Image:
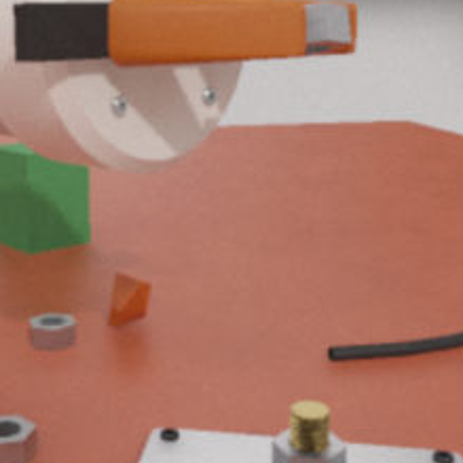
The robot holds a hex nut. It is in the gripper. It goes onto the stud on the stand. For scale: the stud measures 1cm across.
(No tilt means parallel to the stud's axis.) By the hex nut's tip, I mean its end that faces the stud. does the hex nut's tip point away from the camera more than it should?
no

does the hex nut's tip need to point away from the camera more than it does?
yes

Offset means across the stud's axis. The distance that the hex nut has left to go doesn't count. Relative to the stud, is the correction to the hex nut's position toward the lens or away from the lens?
Away from the lens

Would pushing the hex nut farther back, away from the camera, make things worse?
No

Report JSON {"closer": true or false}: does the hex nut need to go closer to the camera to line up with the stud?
{"closer": false}

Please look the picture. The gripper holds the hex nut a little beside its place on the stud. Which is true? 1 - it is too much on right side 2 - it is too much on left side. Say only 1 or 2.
2

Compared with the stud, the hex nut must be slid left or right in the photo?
Right

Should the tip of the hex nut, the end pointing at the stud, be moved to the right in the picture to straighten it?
No

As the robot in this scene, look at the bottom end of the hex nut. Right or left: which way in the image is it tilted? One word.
right

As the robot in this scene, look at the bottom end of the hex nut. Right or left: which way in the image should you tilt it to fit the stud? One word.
left
